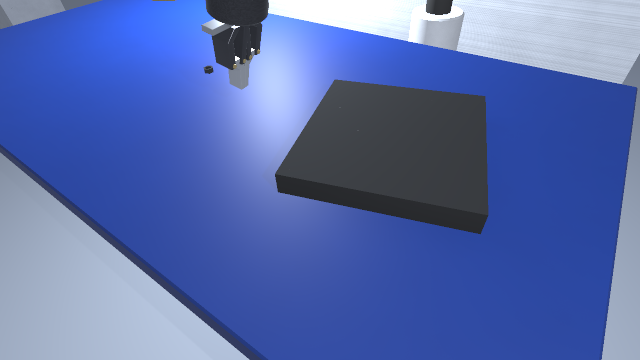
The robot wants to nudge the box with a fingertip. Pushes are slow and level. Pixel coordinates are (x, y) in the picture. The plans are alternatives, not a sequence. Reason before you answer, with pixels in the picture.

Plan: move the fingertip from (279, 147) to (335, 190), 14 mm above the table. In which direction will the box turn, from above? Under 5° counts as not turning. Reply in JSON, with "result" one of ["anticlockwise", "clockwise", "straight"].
Center of mass: (391, 139)
Looking along the push, its line passes 94 mm right of the center of mass.
Pushing on the right turns it counterclockwise.
Answer: {"result": "anticlockwise"}

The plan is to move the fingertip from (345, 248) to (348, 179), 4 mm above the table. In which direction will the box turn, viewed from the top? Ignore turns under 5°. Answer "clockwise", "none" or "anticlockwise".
Center of mass: (391, 139)
Looking along the push, its line passes 43 mm left of the center of mass.
Pushing on the left turns it clockwise.
Answer: clockwise
